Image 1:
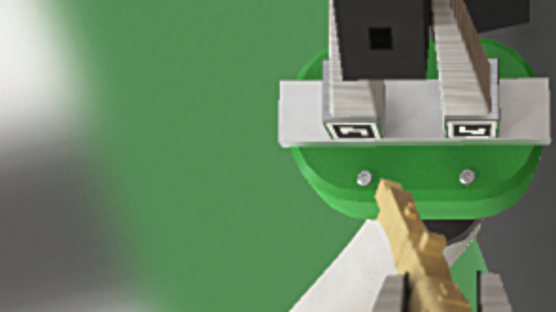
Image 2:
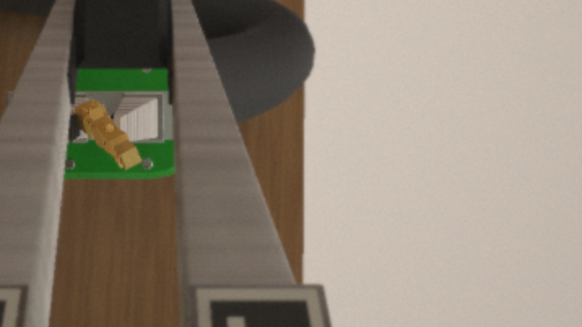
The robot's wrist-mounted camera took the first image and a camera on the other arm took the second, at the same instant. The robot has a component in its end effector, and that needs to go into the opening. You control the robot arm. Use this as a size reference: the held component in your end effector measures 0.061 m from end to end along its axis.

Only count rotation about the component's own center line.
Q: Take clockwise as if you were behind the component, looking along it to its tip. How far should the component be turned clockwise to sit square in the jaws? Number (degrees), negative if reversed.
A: -23.4
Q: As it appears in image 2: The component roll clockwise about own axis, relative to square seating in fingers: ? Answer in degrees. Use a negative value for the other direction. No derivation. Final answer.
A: -23.4
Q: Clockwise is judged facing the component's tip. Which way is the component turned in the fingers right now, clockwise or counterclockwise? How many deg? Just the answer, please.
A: Counterclockwise, 23.4°
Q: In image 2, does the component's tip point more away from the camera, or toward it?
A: Toward
